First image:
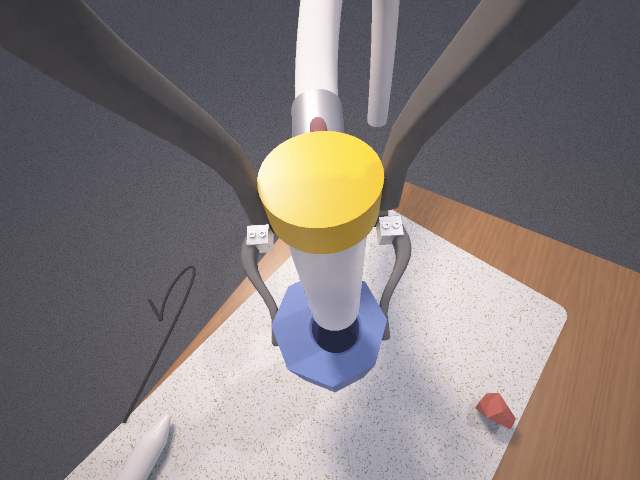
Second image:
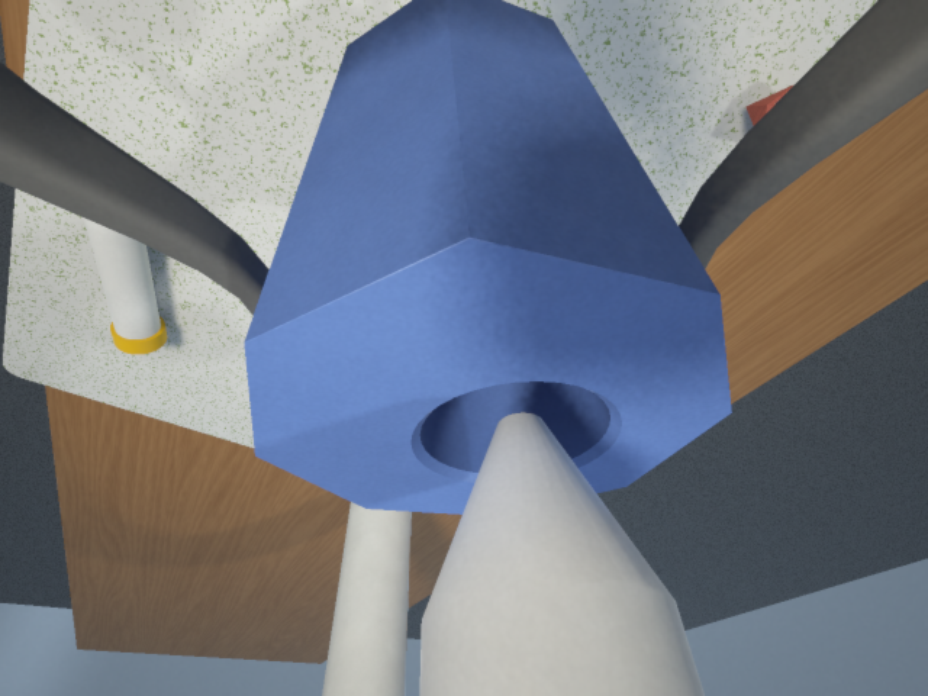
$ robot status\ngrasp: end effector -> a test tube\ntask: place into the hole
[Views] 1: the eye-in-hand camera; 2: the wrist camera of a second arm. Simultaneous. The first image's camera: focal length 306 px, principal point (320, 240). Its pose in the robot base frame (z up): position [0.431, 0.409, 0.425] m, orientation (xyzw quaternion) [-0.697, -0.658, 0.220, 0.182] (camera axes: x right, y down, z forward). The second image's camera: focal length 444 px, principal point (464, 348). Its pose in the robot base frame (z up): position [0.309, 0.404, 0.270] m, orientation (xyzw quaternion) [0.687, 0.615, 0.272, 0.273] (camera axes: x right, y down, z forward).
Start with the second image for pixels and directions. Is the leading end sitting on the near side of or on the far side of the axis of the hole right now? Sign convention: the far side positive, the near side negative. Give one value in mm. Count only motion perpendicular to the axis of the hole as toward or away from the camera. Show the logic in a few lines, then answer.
The second image: leading end at (520, 425), hole at (515, 442)
The first image: leading end at (336, 318), hole at (335, 327)
Let g be the gap along the axis, d the offset away from the second image's camera, and s the offset to the right in the second image
s ≈ 1.0 mm
In the second image it looks -2.3 mm out along the axis: 0.89 g + 0.46 d = -2.3
In the first image it looks 5.6 mm out along the axis: 0.21 g - 0.97 d + 0.07 s = 5.6
Solving: g = 0.3 mm, d = -5.6 mm
Final answer: -5.6

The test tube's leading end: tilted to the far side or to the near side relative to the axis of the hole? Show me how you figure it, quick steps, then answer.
Leading end at (520, 425)
20 mm back along its center line: (539, 568)
If it were straight, that would be at (541, 570)
The difference has a component of 1.6 px to the near side
At about 2.02 px/mm, that's 1.6 / 2.02 = 0.8 mm
Its rear end leans asin(0.8 / 20) = 2° that way, so its leading end points to the far side
Final answer: far side

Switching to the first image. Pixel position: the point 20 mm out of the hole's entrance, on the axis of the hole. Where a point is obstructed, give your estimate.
(335, 319)

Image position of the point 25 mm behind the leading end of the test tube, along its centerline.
(334, 306)

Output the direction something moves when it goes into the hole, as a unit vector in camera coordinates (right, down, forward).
[0.06, 0.47, 0.88]

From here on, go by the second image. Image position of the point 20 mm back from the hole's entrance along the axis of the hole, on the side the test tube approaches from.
(534, 578)

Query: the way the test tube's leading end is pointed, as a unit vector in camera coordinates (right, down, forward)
[-0.03, -0.74, 0.67]

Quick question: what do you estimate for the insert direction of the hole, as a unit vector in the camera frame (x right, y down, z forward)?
[-0.05, -0.77, 0.64]

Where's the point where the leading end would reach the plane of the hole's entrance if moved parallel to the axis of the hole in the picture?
(519, 424)

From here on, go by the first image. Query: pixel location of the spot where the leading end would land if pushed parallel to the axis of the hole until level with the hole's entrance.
(336, 318)
